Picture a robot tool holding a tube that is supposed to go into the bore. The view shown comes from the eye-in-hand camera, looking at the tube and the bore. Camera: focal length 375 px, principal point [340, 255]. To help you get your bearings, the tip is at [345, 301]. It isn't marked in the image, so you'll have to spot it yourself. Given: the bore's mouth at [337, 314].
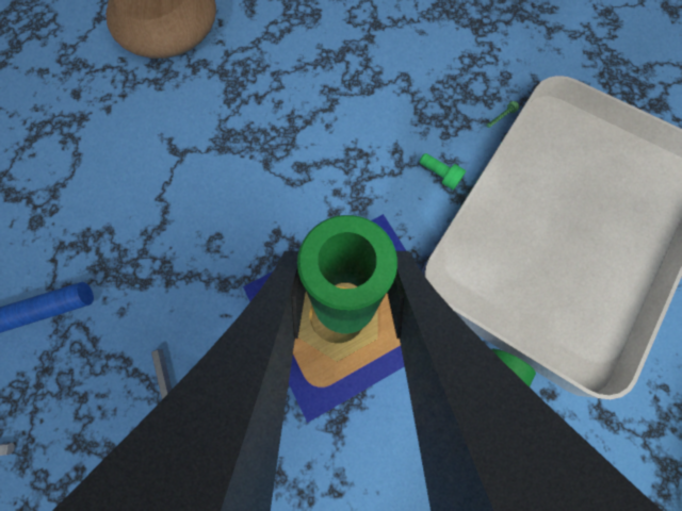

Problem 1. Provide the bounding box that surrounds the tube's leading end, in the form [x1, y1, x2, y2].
[313, 270, 377, 333]

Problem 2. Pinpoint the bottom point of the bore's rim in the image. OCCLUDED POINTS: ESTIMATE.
[337, 343]

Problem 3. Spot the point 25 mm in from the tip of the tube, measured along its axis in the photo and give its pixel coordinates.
[345, 290]

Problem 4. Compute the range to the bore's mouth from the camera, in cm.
23.6 cm

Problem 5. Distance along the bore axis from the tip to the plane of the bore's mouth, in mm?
Can't tell exactly when looking along the axis: about 26 to 50 mm. A look from the side would settle it.

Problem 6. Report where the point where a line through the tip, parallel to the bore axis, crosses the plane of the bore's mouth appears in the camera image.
[346, 313]

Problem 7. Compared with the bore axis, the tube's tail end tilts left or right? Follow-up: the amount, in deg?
1 degree right

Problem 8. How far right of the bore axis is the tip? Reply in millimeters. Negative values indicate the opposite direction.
5.0

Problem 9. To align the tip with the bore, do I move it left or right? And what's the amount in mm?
5.0 mm left
